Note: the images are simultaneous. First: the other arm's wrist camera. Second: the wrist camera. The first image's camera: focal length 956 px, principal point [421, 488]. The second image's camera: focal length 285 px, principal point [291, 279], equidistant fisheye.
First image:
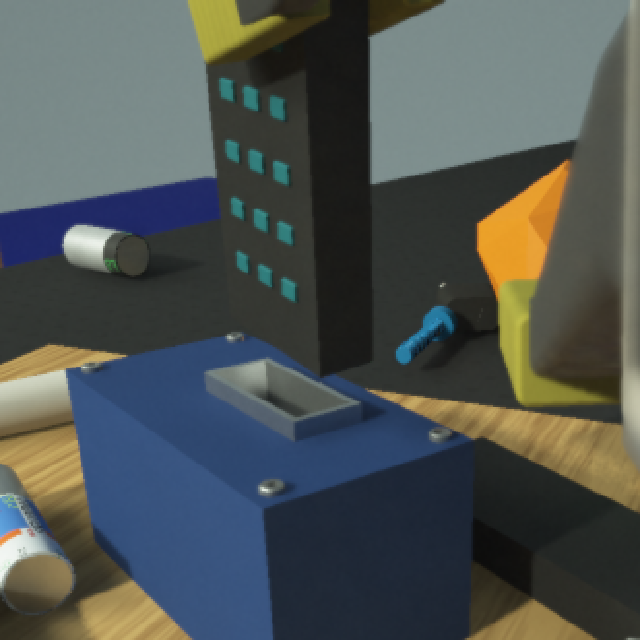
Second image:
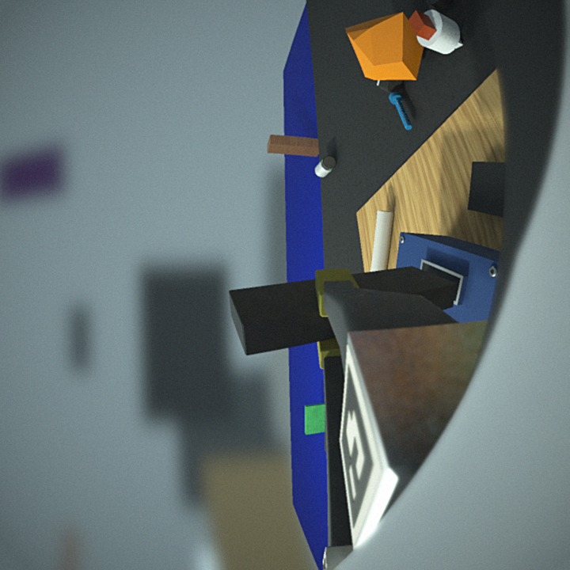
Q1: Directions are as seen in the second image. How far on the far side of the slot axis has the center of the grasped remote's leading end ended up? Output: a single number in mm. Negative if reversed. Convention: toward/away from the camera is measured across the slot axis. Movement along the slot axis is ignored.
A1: -10
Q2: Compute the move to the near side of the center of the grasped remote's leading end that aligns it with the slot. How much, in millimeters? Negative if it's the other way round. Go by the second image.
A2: -10
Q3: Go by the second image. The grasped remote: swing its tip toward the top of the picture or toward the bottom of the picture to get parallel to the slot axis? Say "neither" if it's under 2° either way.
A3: down
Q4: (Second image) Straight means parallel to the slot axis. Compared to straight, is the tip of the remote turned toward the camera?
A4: No
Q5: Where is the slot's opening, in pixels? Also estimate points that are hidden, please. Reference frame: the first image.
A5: [279, 387]
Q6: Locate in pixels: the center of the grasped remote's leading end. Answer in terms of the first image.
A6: [299, 339]
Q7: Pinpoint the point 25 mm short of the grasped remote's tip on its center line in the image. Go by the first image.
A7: [293, 233]
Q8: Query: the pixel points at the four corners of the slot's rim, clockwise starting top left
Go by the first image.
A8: [213, 372], [264, 360], [350, 402], [295, 417]
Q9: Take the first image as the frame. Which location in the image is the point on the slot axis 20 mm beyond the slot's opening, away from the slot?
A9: [273, 306]
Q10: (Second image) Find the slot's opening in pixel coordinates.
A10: [438, 280]
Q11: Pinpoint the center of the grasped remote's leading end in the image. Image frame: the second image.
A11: [432, 285]
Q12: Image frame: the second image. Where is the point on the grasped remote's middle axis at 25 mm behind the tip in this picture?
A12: [401, 291]
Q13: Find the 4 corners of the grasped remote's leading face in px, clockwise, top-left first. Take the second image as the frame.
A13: [413, 266], [456, 284], [453, 305], [411, 285]
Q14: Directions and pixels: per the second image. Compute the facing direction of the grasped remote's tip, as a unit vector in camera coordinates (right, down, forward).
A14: [0.94, -0.12, 0.31]
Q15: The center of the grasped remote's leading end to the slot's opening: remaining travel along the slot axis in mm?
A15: 14 mm
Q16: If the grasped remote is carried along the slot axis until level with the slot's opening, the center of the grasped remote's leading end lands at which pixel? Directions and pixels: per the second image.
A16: [448, 284]
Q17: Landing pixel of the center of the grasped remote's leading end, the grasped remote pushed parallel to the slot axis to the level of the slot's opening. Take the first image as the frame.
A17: [303, 398]
